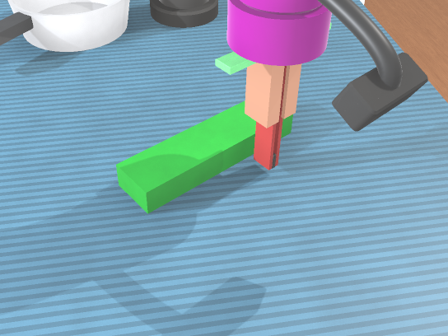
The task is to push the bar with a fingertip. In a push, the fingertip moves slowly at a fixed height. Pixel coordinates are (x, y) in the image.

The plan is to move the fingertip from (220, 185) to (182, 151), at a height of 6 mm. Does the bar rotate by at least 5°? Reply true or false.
true
